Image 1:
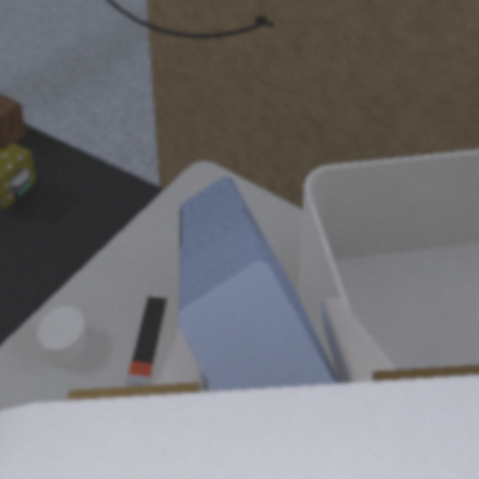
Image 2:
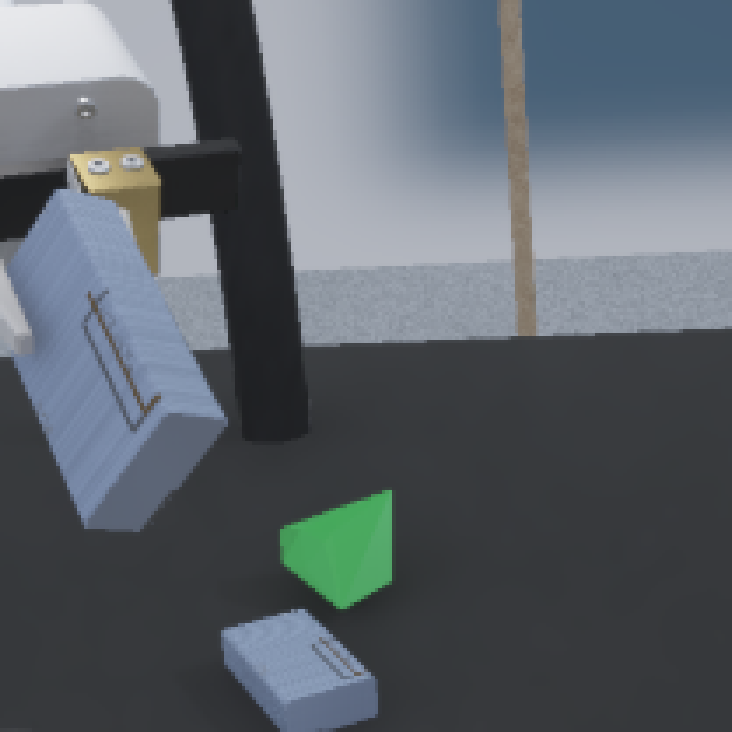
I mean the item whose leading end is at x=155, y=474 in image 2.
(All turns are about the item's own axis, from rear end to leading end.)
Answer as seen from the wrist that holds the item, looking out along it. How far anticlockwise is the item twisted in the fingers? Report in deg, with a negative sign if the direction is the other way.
27.3
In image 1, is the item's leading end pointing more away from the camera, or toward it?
Away
